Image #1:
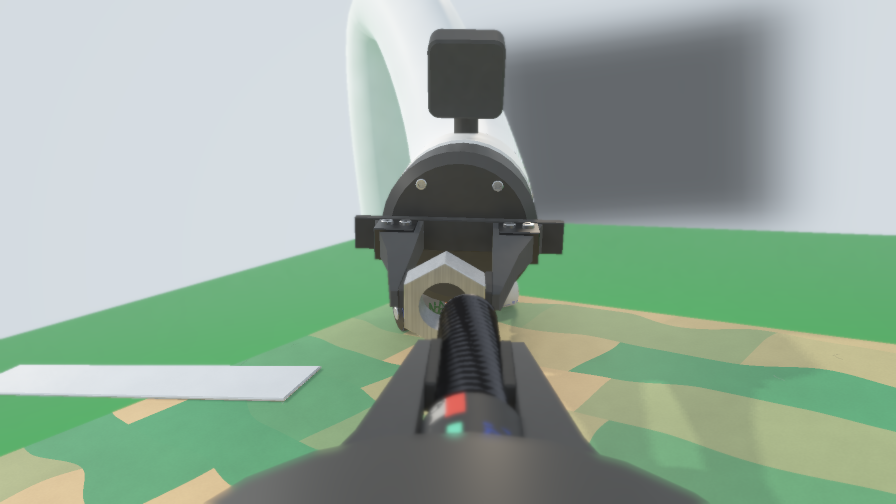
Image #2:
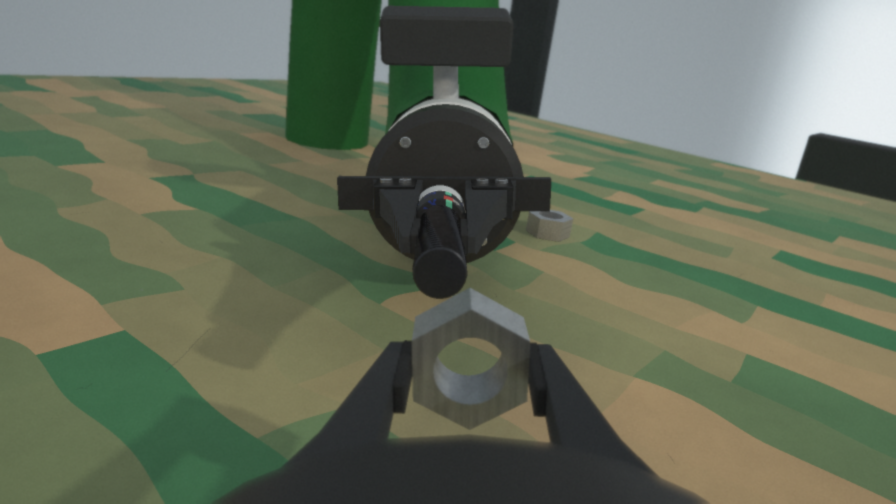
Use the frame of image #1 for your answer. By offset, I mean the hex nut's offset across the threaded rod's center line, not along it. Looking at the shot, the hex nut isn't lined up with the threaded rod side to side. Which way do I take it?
Right
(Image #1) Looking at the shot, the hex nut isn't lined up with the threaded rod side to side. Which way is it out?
Left
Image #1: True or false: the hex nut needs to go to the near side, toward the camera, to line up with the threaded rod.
True
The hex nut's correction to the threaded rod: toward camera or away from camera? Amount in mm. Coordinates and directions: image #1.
Toward camera, 8 mm.
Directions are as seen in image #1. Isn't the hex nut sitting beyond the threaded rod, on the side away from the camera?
Yes
